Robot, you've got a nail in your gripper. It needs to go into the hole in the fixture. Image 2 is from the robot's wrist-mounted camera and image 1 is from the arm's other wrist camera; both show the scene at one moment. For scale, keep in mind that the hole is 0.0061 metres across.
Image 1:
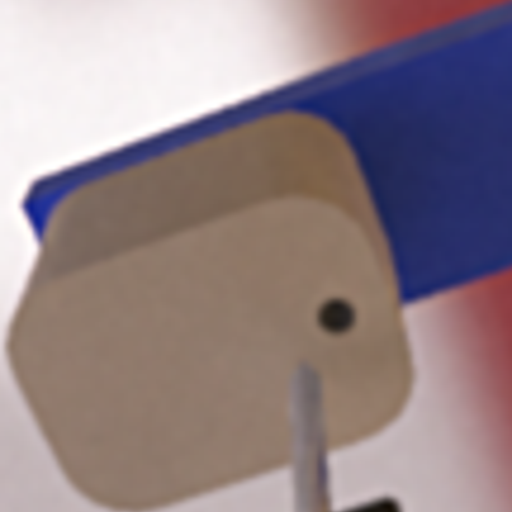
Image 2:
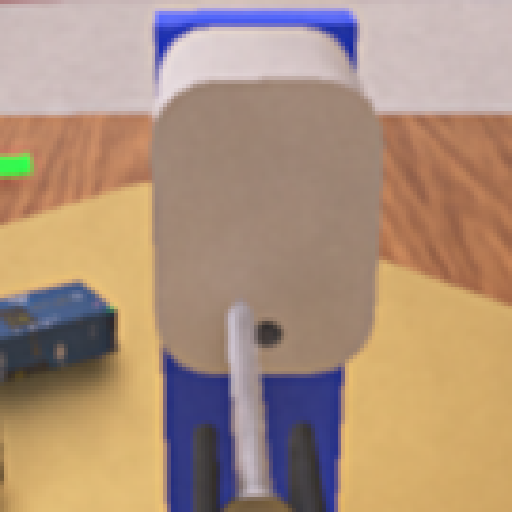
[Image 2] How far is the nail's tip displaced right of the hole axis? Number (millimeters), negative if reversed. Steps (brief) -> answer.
Tip at (239, 300), hole at (267, 334)
Gap along the axis ≈ 0.2 mm
Pushed straight in, it lands at (239, 300)
Its miss has a component of 23.9 px left
Scale that way ≈ 5.07 px/mm
Offset = 23.9 / 5.07 = 4.7 mm
Answer: -4.7
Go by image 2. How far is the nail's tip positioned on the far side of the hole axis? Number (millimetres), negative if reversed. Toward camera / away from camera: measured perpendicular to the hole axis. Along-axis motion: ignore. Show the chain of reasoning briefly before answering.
Image 2: tip at (239, 300), hole at (267, 334)
Image 1: tip at (303, 362), hole at (336, 316)
Let g be the gap along the axis, d the offset away from image 2's camera, and s the offset to the right in image 2
s ≈ -4.7 mm
In image 2 it looks -7.2 mm out along the axis: 0.45 g + 0.89 d + 0.02 s = -7.2
In image 1 it looks 6.6 mm out along the axis: 0.4 g - 0.31 d - 0.86 s = 6.6
Solving: g = 0.1 mm, d = -8.1 mm
Answer: -8.1
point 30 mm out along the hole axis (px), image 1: (346, 403)
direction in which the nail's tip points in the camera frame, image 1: [-0.01, -0.37, 0.93]
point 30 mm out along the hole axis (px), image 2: (276, 410)
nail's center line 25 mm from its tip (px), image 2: (244, 360)
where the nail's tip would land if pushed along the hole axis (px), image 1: (303, 362)
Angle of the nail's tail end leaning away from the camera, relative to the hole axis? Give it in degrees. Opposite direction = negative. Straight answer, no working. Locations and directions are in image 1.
0
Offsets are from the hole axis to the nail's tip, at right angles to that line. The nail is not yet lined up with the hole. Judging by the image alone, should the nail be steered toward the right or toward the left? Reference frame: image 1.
Toward the right
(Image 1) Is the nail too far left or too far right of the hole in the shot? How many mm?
Left, 5.8 mm
